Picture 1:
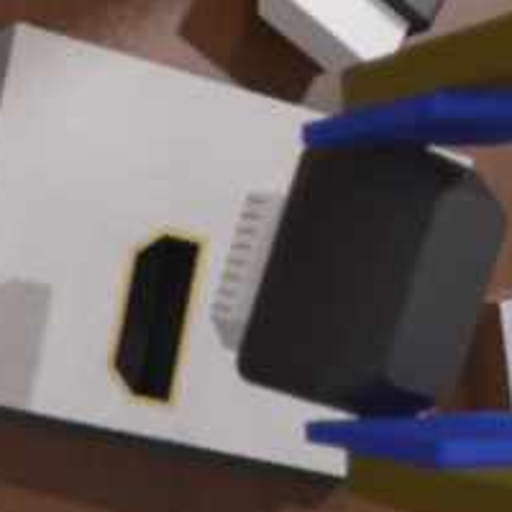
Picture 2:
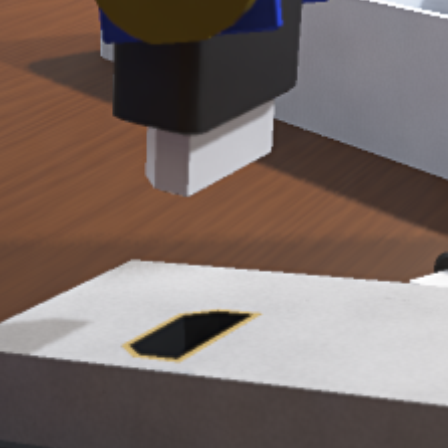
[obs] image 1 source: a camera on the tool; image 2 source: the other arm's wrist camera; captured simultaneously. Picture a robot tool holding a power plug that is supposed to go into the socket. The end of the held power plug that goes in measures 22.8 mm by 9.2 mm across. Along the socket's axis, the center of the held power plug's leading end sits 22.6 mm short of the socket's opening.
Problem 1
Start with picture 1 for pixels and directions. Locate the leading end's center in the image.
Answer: (254, 262)
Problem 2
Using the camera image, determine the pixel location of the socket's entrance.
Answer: (154, 315)
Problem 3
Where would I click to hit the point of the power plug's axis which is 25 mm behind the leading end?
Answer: (410, 288)
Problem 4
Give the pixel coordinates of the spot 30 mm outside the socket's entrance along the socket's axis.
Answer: (278, 322)
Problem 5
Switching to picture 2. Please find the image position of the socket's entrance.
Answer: (186, 333)
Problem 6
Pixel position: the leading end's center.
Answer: (203, 167)
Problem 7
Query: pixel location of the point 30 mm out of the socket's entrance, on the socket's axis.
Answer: (176, 126)
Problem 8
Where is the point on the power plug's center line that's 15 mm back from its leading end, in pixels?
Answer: (208, 66)
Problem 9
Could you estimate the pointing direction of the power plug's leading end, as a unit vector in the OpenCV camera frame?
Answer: [-0.01, 0.88, 0.47]
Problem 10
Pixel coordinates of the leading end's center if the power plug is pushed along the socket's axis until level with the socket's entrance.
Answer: (210, 319)
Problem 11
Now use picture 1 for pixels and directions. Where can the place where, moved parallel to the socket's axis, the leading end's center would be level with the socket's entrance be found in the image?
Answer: (164, 265)
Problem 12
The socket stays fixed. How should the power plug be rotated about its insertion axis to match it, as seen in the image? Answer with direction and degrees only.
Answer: counterclockwise 4 degrees
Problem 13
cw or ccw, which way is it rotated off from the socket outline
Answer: cw
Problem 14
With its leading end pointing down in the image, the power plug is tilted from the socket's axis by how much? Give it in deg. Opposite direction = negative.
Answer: -7
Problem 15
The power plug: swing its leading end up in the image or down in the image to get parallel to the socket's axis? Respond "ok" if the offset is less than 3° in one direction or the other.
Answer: down
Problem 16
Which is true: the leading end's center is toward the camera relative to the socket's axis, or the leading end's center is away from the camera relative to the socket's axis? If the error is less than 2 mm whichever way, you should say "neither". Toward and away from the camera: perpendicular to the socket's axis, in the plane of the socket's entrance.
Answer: neither
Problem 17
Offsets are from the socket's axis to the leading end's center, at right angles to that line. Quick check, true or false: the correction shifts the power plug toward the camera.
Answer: True
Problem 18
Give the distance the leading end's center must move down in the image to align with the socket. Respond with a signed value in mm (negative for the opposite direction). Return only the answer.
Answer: +7
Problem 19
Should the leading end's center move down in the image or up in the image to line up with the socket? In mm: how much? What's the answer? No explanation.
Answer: down, 7 mm
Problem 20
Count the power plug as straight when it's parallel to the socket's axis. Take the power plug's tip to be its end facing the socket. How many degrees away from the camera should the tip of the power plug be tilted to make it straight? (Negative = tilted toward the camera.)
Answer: 7°
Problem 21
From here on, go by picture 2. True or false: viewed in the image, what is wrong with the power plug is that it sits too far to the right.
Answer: True
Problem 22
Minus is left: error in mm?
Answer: 4 mm
